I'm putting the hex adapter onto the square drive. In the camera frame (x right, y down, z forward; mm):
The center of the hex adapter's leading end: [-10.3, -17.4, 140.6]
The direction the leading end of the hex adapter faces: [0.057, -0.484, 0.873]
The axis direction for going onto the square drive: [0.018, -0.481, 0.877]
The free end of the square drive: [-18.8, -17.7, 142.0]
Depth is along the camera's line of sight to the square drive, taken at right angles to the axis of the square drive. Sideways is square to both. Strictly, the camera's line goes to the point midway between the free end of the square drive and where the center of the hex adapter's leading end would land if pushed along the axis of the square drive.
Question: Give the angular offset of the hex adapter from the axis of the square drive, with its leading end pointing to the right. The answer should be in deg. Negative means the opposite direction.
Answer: 2
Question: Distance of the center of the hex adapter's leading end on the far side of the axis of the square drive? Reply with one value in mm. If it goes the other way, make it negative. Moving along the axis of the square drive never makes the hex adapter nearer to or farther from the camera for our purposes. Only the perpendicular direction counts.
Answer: -3.0
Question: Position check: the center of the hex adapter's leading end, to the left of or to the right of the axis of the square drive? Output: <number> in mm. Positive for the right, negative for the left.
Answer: 8.0
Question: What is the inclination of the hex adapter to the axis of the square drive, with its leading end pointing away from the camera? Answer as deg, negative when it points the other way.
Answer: -1
